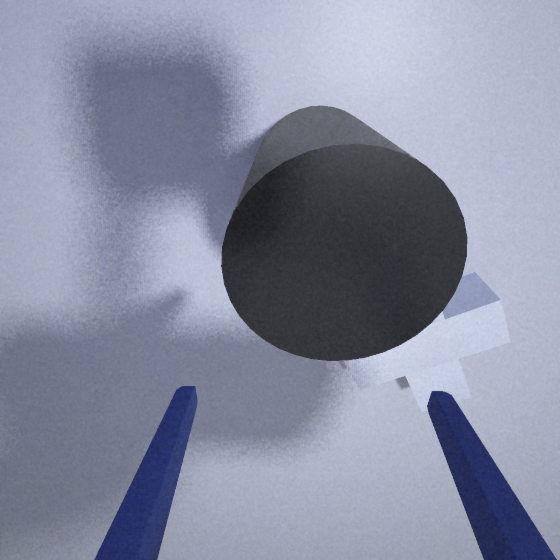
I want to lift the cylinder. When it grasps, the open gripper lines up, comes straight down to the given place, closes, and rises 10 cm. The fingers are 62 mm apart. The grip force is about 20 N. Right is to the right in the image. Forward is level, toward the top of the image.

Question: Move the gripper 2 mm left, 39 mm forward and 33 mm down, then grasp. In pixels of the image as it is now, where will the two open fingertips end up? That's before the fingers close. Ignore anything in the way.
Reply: (201, 214) and (414, 216)

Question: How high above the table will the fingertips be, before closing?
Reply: 57 mm

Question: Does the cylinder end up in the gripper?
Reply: No.

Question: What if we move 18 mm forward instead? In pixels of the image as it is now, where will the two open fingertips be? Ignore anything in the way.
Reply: (188, 343) and (444, 348)

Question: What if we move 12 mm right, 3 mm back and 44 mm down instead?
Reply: (255, 310) and (420, 312)
